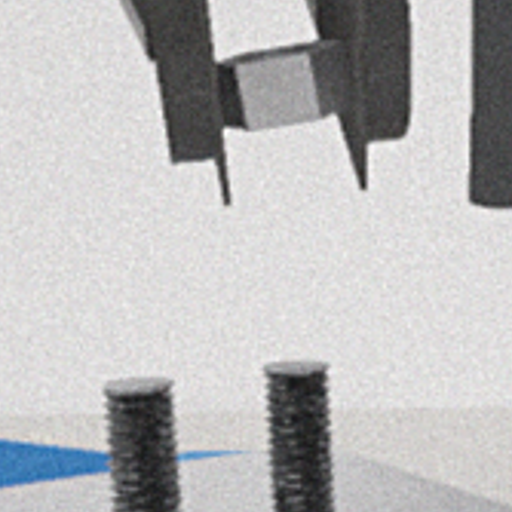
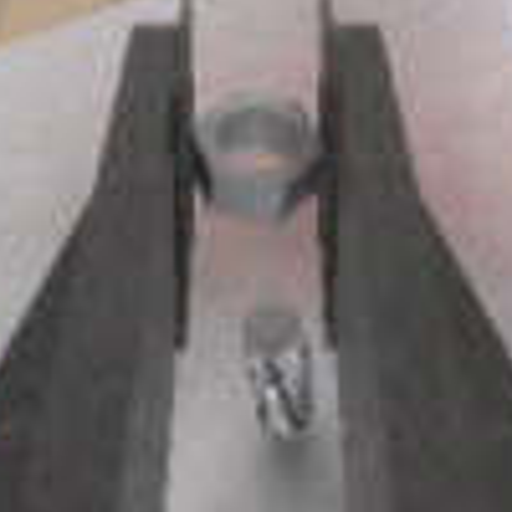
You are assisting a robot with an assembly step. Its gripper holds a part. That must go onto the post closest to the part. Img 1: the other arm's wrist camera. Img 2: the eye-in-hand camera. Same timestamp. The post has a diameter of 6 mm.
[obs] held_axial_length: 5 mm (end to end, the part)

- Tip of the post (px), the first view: [295, 364]
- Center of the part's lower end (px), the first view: [289, 117]
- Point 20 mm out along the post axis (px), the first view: [284, 125]
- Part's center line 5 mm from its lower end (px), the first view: [276, 53]
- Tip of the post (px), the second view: [273, 328]
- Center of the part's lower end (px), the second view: [253, 178]
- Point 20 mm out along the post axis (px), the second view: [254, 222]
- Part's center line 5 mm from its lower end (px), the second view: [258, 138]
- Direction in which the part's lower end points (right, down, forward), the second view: [-0.08, 0.65, 0.75]
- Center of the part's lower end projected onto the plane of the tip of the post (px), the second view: [271, 290]
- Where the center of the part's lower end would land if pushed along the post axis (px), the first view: [301, 370]

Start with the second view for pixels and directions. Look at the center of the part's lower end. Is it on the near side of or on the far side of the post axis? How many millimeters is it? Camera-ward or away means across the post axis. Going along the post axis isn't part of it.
Far side, 3.9 mm

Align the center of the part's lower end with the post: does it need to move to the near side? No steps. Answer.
Yes

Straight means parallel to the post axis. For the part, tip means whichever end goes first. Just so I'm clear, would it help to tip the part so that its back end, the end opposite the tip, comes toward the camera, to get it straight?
Yes

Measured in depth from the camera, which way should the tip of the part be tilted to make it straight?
Away from the camera

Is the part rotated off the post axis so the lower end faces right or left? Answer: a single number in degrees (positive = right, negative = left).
-11

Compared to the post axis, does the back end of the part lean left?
No
